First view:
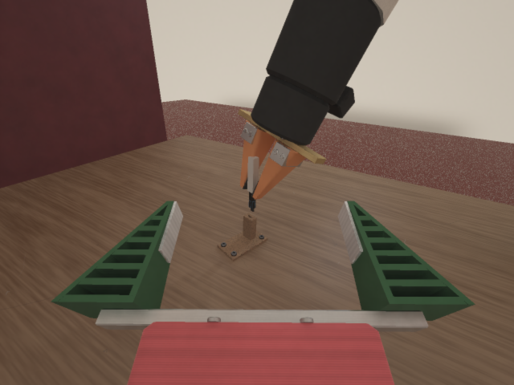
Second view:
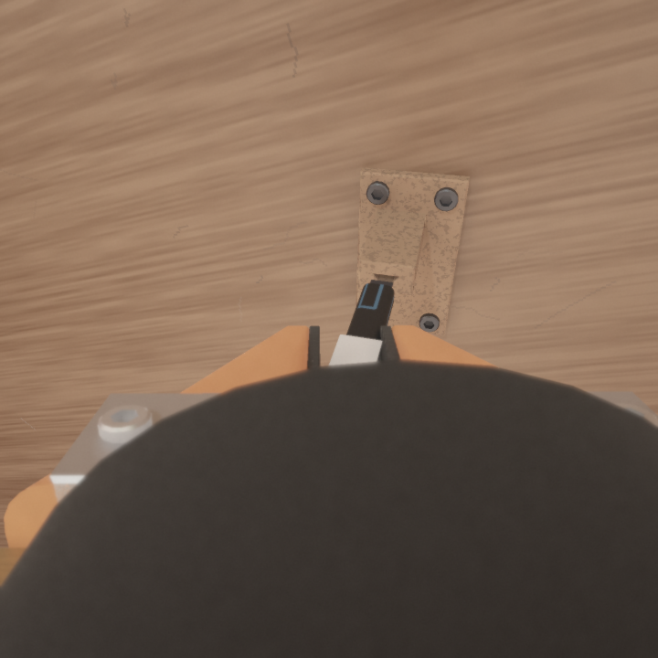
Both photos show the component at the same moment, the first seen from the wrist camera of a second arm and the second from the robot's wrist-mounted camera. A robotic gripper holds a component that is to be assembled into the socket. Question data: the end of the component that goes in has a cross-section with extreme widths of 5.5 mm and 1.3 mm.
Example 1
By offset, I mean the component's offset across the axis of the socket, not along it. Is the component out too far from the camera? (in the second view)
No

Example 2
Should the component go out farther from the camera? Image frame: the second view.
Yes
